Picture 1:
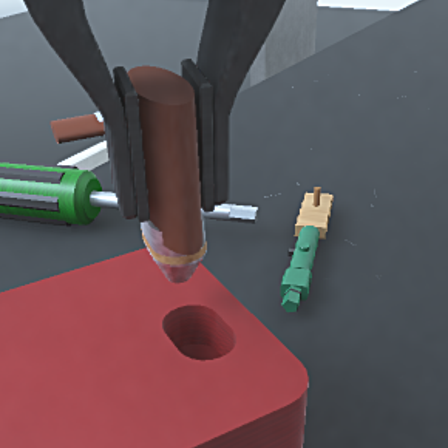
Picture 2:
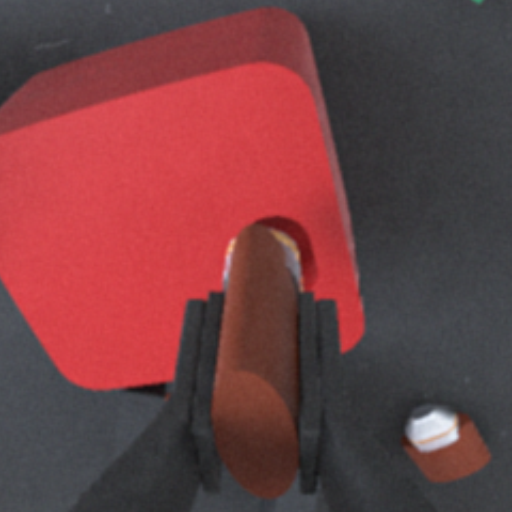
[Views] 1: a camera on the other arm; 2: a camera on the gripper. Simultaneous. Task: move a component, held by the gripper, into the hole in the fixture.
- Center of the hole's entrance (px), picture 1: [198, 330]
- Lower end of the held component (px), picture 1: [176, 272]
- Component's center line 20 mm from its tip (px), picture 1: [168, 188]
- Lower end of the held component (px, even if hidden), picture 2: [267, 248]
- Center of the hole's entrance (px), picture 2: [280, 259]
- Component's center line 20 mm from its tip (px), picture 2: [262, 330]
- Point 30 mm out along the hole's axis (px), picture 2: [277, 377]
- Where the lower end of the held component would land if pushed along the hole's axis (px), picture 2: [268, 217]
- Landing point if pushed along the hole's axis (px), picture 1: [180, 307]

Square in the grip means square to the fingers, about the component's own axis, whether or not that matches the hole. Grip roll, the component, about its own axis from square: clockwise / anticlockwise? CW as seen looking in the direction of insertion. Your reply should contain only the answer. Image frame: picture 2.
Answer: Anticlockwise

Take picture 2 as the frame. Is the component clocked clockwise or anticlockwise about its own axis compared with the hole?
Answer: Clockwise

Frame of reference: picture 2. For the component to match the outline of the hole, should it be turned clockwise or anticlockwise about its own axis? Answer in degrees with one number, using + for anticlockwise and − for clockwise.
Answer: 7.7

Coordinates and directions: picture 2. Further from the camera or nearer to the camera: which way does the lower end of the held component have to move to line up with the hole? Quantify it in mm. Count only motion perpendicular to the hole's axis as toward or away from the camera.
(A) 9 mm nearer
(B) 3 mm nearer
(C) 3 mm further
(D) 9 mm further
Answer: D

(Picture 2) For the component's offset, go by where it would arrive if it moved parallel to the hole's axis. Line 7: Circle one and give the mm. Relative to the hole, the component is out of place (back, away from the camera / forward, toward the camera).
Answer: Forward, toward the camera, 9 mm

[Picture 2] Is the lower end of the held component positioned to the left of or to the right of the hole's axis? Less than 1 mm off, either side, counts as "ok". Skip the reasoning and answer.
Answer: Left

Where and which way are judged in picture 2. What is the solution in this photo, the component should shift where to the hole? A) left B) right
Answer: B

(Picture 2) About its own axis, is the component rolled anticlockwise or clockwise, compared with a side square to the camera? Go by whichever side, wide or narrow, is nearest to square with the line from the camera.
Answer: Anticlockwise

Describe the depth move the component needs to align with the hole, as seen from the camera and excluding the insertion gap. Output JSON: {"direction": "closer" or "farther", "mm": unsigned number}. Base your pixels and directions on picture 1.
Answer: {"direction": "closer", "mm": 9}

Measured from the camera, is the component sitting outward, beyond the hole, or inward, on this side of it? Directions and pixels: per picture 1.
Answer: Outward
